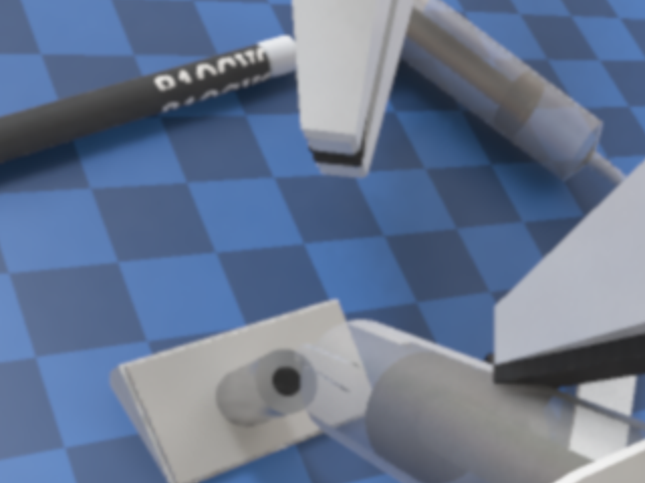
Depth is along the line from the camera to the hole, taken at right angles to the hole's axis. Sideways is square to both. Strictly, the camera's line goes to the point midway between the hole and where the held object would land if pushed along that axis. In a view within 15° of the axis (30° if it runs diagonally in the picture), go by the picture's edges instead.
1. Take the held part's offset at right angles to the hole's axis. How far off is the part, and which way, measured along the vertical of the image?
3 mm toward the top
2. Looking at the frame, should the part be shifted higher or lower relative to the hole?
Lower
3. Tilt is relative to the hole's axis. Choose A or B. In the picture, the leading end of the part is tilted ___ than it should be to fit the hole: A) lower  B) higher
B
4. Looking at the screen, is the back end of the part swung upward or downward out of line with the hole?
downward
